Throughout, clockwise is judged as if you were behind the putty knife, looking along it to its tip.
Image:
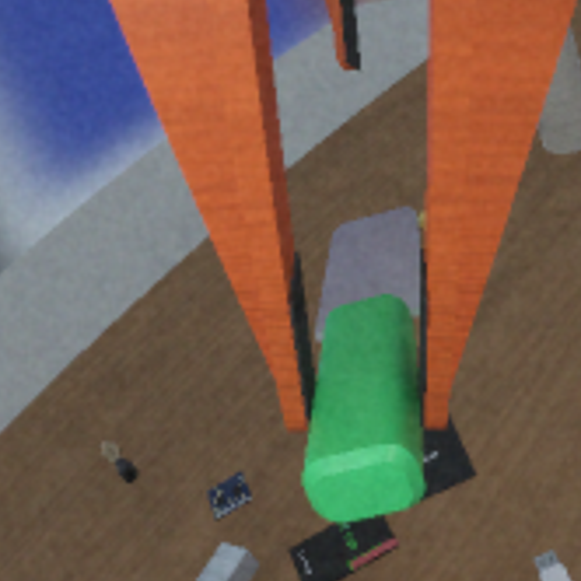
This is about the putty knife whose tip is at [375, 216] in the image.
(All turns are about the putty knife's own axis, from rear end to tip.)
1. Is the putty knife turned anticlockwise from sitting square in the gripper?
Yes
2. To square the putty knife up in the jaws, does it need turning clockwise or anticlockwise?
Clockwise
